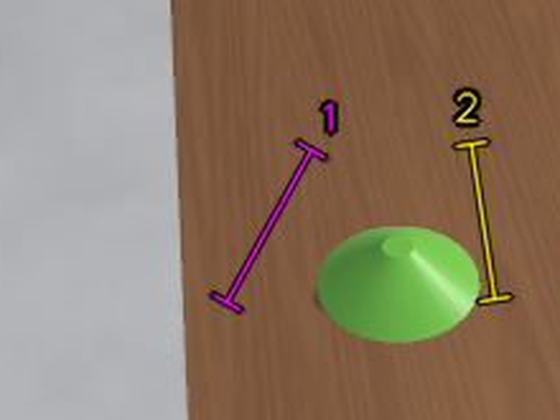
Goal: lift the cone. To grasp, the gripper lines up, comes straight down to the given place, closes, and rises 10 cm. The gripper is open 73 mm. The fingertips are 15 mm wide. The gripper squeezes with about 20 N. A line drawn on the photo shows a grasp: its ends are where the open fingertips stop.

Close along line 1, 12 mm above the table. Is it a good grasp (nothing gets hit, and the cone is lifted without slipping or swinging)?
No
